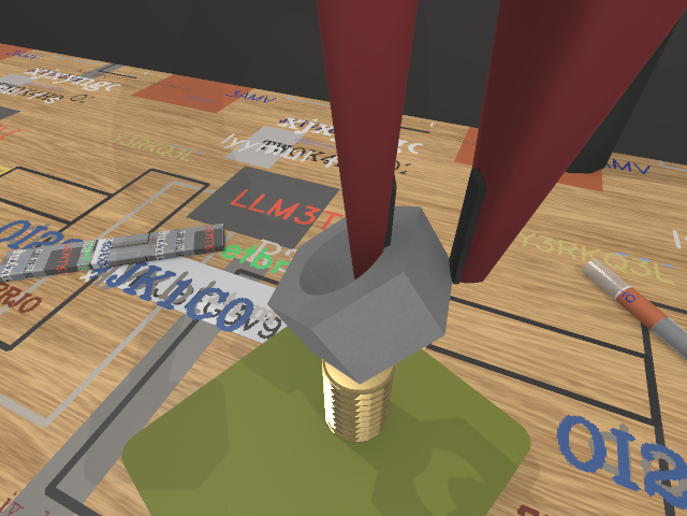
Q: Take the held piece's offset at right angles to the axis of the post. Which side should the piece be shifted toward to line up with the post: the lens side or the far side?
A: the far side

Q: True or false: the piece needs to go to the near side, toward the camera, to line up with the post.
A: False

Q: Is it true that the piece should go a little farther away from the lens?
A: Yes

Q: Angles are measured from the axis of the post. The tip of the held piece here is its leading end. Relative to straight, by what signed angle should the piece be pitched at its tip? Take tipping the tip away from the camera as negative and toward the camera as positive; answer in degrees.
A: -6°

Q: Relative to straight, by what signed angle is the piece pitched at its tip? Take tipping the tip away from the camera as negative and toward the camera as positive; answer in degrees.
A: +6°

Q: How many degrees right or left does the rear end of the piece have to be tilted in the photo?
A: 32° right.

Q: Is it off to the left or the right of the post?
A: right

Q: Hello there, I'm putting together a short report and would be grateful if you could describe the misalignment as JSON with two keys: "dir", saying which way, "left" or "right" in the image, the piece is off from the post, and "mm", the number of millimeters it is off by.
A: {"dir": "right", "mm": 6}

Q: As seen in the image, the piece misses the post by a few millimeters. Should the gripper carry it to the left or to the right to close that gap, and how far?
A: To the left, 6 mm
